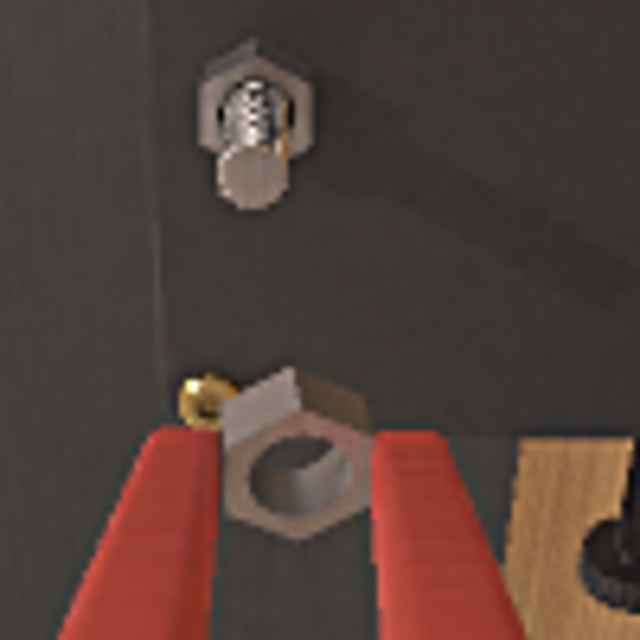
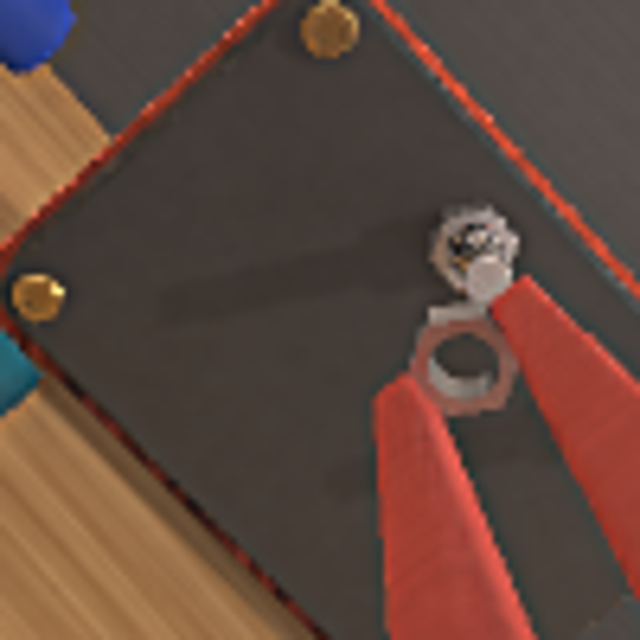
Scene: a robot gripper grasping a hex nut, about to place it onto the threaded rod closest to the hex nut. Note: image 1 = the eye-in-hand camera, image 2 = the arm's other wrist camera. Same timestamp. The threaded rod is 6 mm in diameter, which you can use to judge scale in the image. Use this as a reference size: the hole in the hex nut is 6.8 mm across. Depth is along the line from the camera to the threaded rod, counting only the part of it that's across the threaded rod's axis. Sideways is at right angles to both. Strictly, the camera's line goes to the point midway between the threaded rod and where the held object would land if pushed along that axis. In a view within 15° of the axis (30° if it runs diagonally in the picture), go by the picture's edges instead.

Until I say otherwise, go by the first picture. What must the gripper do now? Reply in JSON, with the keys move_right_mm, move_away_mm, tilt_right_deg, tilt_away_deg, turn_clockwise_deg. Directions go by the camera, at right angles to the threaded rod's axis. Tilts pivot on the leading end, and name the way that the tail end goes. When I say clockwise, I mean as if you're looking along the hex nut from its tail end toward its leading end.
{"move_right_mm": -3.5, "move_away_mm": -5.4, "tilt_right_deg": -7, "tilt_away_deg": -4, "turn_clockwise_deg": 0}
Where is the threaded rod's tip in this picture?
(252, 176)
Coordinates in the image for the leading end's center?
(290, 430)
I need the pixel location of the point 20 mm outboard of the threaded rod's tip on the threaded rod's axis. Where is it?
(245, 290)
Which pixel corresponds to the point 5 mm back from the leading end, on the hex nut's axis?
(299, 475)
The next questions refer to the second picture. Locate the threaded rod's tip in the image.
(488, 281)
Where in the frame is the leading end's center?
(465, 348)
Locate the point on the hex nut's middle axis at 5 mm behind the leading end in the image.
(464, 366)
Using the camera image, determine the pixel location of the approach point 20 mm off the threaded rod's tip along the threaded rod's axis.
(513, 334)
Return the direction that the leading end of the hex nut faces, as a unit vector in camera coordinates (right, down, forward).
[0.22, -0.33, 0.92]
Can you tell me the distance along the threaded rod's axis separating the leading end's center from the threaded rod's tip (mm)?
30
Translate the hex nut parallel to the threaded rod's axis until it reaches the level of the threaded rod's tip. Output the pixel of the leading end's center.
(435, 266)
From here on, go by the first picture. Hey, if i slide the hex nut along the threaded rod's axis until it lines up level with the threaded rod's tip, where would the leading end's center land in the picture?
(293, 238)
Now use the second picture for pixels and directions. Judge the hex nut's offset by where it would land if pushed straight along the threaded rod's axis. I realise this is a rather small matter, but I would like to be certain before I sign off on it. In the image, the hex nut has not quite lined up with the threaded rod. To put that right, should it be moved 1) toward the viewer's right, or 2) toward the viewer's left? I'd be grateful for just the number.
1
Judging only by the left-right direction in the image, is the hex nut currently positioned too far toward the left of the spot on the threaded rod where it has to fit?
Yes
